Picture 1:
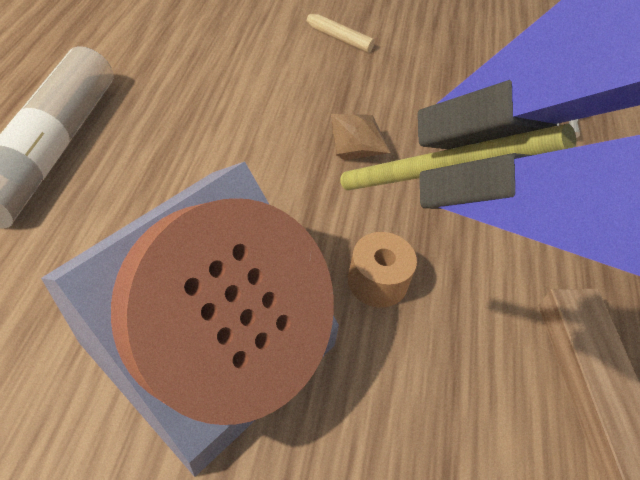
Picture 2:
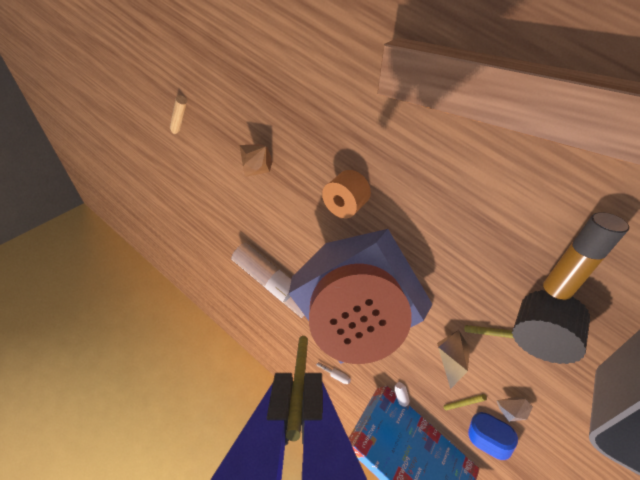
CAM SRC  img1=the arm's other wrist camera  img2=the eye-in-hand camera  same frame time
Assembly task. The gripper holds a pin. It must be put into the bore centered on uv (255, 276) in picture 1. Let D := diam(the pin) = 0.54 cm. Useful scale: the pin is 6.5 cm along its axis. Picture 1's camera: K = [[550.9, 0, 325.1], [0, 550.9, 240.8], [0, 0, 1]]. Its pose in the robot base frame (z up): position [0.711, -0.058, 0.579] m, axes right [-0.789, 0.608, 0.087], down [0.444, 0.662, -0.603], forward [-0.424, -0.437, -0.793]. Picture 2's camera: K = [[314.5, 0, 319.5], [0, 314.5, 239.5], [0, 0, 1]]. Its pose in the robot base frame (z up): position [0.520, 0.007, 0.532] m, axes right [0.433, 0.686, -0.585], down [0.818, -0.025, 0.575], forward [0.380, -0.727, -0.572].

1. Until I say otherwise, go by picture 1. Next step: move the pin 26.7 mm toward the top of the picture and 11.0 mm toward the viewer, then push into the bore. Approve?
No. That move goes the wrong way. Swing the pin's tail end 4 degrees toward the viewer, pivoting on its leading end. Move the pin 26.7 mm toward the bottom of the picture and 11.0 mm toward the viewer. Then push it straight in.

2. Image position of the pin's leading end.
(347, 181)

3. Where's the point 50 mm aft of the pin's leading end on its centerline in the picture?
(500, 151)

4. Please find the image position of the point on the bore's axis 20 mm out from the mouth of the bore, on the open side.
(285, 277)

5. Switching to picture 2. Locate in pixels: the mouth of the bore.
(345, 315)

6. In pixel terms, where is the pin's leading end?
(303, 339)

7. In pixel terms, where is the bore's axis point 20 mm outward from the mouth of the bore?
(347, 331)

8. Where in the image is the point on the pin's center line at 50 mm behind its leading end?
(296, 405)

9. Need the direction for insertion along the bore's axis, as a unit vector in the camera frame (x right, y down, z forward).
[0.00, -0.31, 0.95]

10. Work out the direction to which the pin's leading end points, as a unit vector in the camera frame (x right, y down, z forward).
[0.01, -0.25, 0.97]

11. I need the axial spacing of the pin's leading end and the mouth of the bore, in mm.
40.9 mm

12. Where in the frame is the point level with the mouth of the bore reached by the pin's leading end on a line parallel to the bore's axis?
(306, 304)

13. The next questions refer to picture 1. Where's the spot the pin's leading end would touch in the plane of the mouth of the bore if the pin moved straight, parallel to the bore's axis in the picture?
(276, 195)

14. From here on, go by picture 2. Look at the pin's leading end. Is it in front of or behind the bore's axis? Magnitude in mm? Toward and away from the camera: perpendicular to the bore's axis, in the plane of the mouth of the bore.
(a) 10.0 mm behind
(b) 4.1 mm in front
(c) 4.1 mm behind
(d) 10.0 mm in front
d

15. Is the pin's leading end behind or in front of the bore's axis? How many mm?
in front, 10.0 mm
